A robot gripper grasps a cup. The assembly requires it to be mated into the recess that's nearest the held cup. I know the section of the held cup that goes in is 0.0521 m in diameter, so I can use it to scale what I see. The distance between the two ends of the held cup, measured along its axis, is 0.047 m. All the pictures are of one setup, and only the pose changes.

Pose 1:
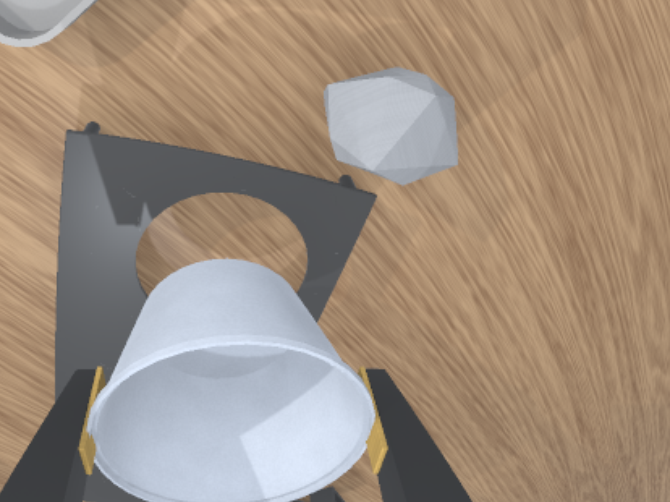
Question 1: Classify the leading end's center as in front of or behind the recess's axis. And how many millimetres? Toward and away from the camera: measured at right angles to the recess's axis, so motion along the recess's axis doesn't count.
Behind, 4 mm

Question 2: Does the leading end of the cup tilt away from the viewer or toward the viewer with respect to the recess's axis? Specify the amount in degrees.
0 degrees

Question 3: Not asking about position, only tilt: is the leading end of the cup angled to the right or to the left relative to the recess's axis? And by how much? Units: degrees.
Left, 3 degrees

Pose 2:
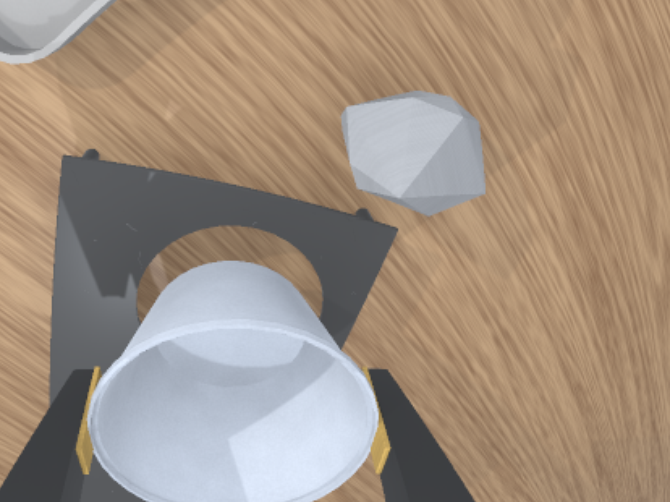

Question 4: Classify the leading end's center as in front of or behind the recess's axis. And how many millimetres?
Behind, 5 mm

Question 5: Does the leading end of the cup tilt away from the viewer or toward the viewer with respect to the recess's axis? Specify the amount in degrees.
Toward, 1 degree

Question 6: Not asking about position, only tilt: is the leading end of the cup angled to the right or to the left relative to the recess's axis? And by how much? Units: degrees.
0 degrees

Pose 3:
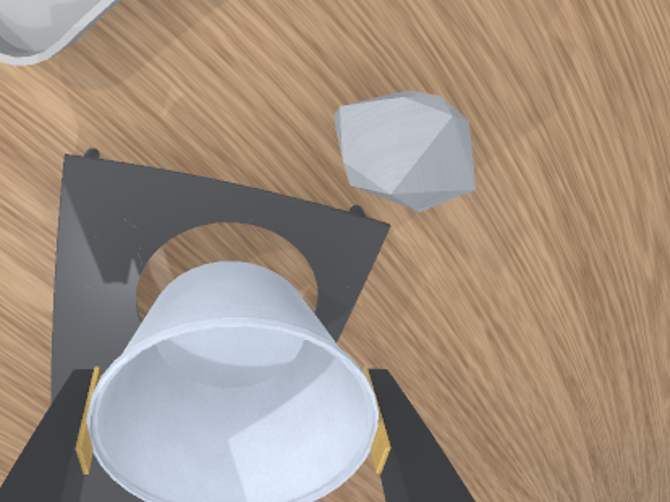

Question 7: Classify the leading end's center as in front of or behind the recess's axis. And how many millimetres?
Behind, 4 mm

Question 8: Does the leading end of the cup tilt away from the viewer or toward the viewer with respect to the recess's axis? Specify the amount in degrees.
0 degrees

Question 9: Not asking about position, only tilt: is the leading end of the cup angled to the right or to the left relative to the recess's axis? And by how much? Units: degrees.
0 degrees
